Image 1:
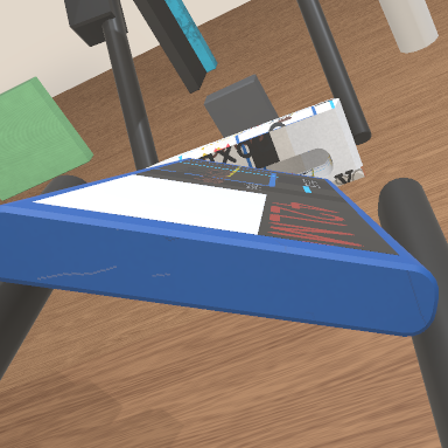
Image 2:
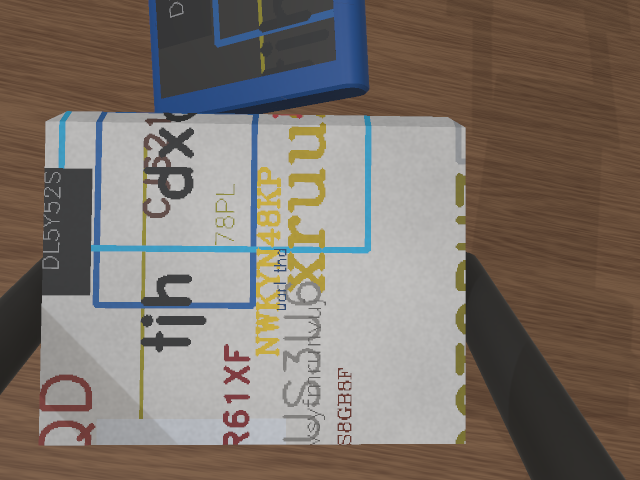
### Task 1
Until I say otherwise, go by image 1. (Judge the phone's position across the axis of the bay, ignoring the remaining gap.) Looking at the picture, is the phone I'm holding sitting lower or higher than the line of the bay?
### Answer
higher
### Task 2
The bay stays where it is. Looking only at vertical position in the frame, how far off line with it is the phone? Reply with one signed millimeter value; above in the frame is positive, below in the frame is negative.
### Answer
+2.4 mm
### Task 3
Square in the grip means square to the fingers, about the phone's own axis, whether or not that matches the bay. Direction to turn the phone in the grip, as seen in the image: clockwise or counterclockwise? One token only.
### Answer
counterclockwise
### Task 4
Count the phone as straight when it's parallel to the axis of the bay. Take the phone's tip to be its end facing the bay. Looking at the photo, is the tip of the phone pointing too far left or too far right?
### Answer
It's pointing too far left.
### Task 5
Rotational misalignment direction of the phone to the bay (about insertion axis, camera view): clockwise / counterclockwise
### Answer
clockwise
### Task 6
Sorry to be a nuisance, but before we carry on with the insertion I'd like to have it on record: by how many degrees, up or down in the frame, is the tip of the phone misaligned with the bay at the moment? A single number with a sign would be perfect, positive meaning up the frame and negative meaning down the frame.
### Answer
-3°
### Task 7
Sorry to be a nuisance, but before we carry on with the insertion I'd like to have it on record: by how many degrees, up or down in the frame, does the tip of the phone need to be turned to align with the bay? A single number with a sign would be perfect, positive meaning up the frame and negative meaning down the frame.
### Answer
+3°
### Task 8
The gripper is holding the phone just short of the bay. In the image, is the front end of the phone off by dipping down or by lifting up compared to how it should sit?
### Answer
down
